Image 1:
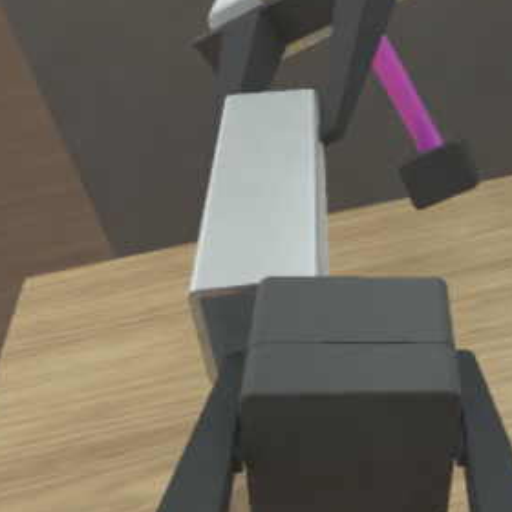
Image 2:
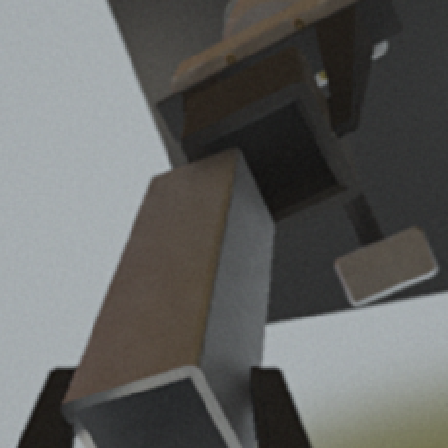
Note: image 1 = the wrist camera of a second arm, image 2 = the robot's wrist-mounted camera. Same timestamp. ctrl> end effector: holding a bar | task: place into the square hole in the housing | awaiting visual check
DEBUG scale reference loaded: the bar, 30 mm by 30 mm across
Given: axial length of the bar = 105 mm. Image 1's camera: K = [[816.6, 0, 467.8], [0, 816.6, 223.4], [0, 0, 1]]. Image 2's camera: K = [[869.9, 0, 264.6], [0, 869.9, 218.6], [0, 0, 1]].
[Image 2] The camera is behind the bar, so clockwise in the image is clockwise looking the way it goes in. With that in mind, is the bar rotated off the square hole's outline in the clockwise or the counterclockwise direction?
It's rotated off in the clockwise direction.

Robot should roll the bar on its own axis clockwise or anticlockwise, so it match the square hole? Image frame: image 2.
anticlockwise
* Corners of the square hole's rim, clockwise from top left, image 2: (203, 148), (295, 103), (339, 186), (251, 227)
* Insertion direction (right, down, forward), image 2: [-0.02, -0.47, 0.88]
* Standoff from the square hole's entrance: 3.2 mm
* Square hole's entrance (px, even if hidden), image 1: (353, 345)
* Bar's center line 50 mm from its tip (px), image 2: (192, 292)
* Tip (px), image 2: (212, 204)
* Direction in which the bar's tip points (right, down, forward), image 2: [0.05, -0.46, 0.89]
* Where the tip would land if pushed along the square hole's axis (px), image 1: (262, 343)
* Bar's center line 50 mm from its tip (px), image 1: (271, 219)

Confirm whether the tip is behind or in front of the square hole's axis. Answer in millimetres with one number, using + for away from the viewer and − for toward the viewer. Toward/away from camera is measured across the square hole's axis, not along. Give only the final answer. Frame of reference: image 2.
10.8

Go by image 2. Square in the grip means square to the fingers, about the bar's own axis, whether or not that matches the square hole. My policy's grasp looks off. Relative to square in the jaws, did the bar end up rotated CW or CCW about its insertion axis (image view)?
CCW

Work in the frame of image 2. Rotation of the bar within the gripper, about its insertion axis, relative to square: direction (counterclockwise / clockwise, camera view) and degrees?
counterclockwise, 26°

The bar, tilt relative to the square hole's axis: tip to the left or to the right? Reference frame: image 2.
Right

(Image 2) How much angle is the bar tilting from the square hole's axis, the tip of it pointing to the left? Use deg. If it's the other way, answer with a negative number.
-4
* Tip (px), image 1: (263, 333)
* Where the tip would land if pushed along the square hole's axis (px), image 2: (212, 199)

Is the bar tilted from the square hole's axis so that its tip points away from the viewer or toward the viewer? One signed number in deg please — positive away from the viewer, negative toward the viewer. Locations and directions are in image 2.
1

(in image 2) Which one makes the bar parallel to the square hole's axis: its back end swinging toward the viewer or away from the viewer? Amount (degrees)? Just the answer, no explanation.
Away, 1 deg
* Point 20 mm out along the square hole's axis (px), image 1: (354, 291)

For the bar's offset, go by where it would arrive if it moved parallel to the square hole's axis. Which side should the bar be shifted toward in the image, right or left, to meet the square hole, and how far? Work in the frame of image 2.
Right, 18.2 mm

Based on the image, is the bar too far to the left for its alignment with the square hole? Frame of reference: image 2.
Yes
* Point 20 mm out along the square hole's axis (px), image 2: (274, 197)
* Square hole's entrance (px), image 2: (272, 168)
